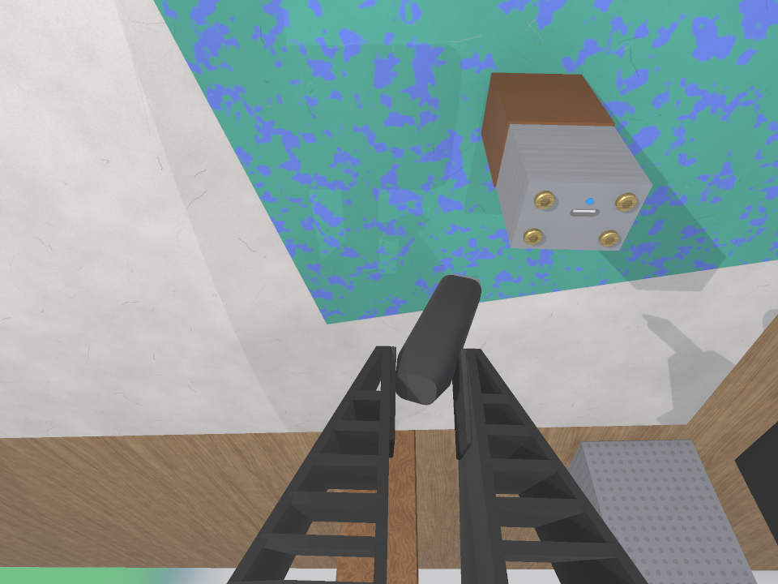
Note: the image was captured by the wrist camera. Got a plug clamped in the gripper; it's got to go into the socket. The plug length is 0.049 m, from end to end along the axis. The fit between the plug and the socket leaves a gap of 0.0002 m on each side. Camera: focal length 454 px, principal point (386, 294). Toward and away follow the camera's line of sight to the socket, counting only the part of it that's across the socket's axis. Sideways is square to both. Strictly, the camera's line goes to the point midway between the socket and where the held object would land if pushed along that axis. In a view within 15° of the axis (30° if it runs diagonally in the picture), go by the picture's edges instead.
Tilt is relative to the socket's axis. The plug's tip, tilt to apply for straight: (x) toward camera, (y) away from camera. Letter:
x

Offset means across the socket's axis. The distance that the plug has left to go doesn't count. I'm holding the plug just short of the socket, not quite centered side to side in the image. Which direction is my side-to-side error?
Leftward.

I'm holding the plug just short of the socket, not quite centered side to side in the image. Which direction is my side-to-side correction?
Rightward.

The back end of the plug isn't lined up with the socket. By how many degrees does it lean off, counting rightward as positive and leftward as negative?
-8°
